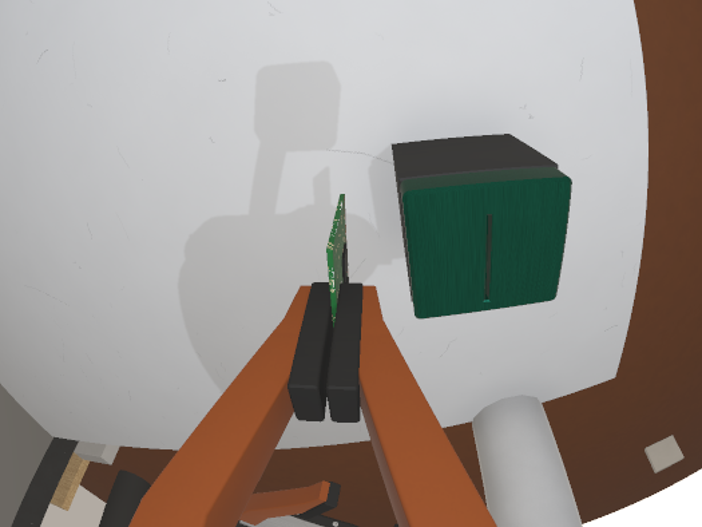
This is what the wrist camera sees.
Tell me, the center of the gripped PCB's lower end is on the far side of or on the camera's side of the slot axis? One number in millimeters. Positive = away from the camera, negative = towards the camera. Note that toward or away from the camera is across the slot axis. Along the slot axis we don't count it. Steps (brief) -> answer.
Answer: Leading end at (344, 244), slot at (488, 261)
Gap along the axis ≈ 1.7 mm
Pushed straight in, it lands at (345, 242)
Its miss has a component of 49.2 px towards the camera
Scale that way ≈ 2.2 px/mm
Offset = 49.2 / 2.2 = 22.4 mm
So: -22.4
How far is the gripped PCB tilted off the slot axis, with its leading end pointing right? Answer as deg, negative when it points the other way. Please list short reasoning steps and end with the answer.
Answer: Leading end at (344, 244)
30 mm back along its center line: (337, 290)
If it were straight, that would be at (337, 290)
The difference has a component of 0.0 px left
At about 3.12 px/mm, that's 0.0 / 3.12 = 0.0 mm
Its back end leans asin(0.0 / 30) = 0° that way
So: 0
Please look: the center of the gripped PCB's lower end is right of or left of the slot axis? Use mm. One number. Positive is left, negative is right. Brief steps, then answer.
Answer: Leading end at (344, 244), slot at (488, 261)
Gap along the axis ≈ 1.7 mm
Pushed straight in, it lands at (345, 242)
Its miss has a component of 138.2 px left
Scale that way ≈ 2.55 px/mm
Offset = 138.2 / 2.55 = 54.2 mm
So: 54.2
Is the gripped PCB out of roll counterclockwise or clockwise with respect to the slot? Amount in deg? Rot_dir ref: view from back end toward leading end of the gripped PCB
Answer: Clockwise, 8°
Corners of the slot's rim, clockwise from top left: (487, 215), (492, 214), (489, 300), (484, 301)
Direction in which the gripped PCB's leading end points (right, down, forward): [0.00, -0.52, 0.85]
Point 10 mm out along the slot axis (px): (495, 274)
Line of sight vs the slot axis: 36°
